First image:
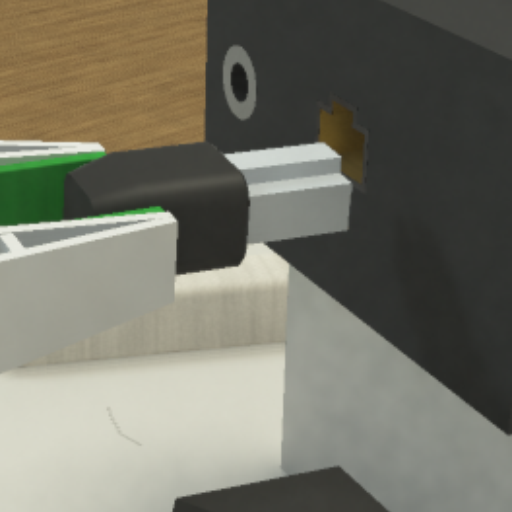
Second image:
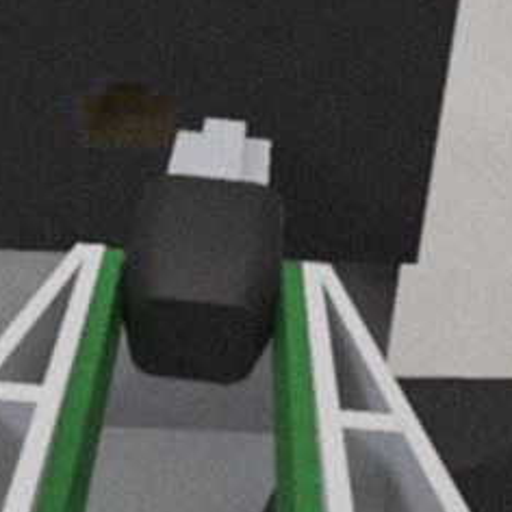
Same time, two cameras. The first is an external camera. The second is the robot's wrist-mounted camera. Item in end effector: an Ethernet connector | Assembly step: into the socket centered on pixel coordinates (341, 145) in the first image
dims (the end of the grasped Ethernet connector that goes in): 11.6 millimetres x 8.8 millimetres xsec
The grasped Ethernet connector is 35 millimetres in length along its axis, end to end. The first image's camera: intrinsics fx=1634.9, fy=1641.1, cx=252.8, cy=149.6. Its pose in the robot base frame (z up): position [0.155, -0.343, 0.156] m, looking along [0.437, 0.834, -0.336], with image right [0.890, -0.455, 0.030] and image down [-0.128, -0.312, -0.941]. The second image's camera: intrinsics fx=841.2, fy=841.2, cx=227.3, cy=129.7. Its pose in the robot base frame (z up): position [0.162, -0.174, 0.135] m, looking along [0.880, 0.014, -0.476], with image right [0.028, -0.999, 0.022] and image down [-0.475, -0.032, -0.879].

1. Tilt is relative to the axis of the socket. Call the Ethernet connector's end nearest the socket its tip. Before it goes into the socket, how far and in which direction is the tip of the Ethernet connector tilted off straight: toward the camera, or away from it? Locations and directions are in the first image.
2.4° toward the camera
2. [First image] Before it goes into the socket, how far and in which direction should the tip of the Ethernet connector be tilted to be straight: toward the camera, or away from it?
2.4° away from the camera
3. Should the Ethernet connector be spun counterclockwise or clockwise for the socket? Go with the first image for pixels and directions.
Counterclockwise
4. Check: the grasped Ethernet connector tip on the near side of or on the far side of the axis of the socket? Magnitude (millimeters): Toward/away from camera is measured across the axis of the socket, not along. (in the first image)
12.4 mm to the near side
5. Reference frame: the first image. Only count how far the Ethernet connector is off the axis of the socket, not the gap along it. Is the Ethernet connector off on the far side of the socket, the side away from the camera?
No
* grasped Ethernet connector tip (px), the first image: [330, 188]
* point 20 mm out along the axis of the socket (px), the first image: [212, 164]
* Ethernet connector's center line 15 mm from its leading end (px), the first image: [225, 202]
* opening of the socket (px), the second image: [127, 119]
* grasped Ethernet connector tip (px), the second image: [222, 157]
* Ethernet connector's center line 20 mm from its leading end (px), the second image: [207, 249]
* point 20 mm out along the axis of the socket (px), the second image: [104, 197]
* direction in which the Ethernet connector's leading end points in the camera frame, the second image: [0.07, -0.47, 0.88]
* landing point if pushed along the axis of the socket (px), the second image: [224, 123]
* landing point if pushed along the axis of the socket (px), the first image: [391, 178]
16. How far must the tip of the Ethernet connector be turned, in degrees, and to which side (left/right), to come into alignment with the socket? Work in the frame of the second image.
2.7 degrees, left
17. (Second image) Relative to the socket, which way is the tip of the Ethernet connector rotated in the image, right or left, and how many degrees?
Right, 2.7 degrees
